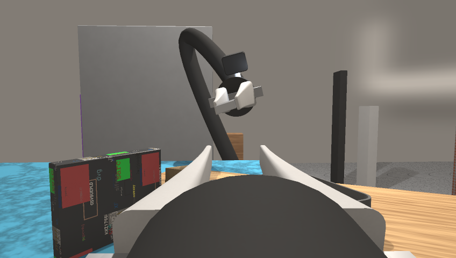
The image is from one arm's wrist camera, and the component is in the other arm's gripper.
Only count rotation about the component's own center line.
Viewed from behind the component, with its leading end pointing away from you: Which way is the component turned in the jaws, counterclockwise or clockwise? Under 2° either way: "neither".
Clockwise
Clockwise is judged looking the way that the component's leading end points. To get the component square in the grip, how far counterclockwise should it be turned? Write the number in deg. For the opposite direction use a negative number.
5
